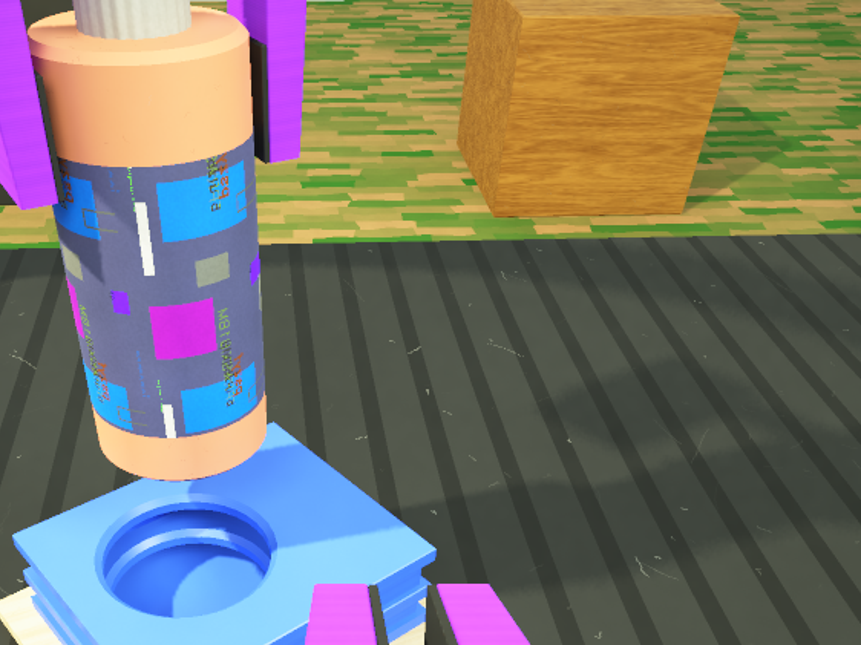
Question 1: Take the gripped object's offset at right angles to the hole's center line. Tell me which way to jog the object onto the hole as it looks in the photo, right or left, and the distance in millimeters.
Left, 3 millimeters
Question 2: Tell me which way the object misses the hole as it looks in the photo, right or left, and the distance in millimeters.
Right, 3 millimeters
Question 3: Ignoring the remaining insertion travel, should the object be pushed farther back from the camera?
No.
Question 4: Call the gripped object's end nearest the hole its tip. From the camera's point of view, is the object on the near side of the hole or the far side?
The far side.
